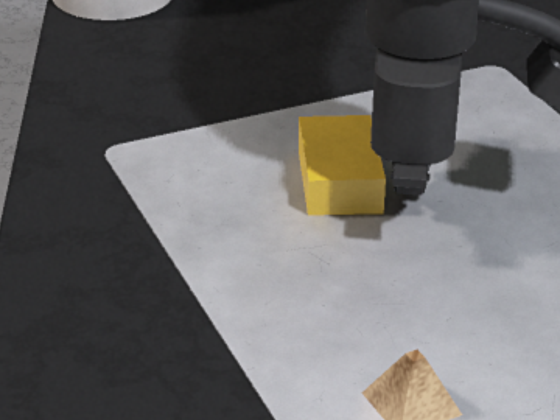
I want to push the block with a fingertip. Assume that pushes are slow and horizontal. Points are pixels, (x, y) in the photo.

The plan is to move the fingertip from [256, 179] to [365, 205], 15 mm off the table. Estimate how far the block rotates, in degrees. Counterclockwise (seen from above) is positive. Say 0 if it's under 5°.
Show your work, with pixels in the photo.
In the photo, it goes mostly right.
The center of mass is at [340, 163].
The push's line passes below the center of mass.
Pushing right, below the center of mass, turns it counterclockwise.
Answer: 42
